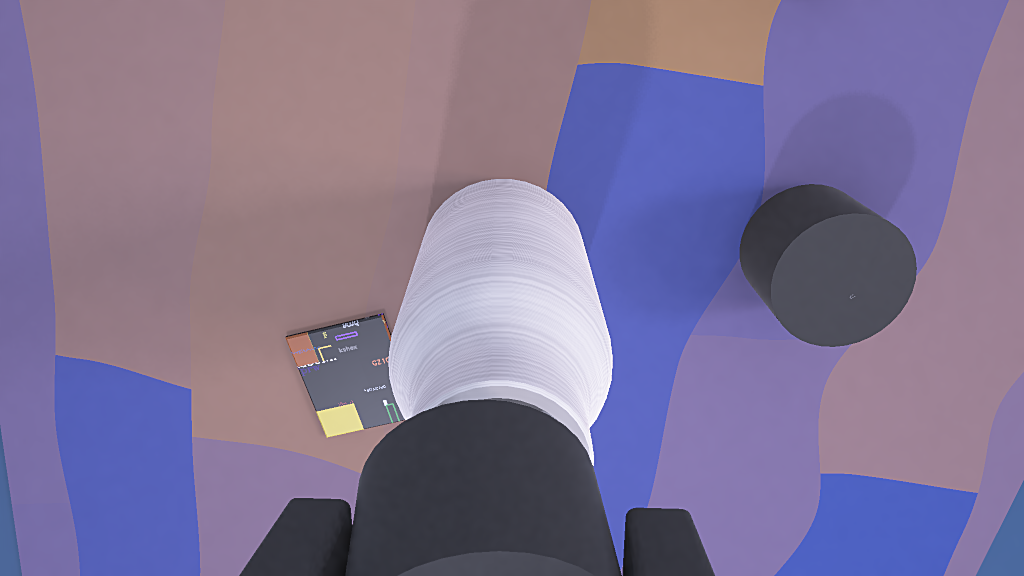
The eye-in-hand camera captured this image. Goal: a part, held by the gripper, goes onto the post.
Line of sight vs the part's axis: 43°

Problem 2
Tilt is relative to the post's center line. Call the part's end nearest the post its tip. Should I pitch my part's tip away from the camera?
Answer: Yes.

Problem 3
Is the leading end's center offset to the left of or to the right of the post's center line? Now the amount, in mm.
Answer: Left, 3.5 mm

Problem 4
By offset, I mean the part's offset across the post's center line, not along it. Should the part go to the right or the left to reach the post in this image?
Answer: The right
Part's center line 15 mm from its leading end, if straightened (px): (474, 557)
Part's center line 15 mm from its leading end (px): (482, 563)

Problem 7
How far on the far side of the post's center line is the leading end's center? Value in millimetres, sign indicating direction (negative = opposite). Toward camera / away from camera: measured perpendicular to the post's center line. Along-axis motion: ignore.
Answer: -1.6

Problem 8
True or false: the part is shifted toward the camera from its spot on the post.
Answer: True
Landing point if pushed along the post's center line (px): (480, 458)
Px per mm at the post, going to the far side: 4.4
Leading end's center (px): (478, 494)

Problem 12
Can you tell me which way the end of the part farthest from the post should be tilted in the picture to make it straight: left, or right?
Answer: Left

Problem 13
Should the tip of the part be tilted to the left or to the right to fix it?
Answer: The tip should be tilted to the right.
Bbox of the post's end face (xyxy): [406, 386, 590, 538]
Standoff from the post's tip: 10.6 mm
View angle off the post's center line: 36°
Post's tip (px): (498, 465)
